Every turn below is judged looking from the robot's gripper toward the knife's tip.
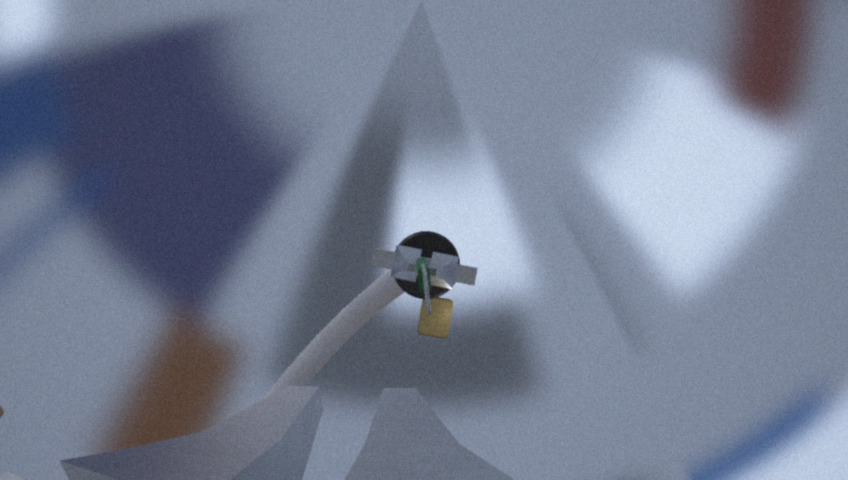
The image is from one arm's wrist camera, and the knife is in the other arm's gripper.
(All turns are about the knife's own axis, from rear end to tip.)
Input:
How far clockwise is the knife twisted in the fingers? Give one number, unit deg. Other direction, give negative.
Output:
17
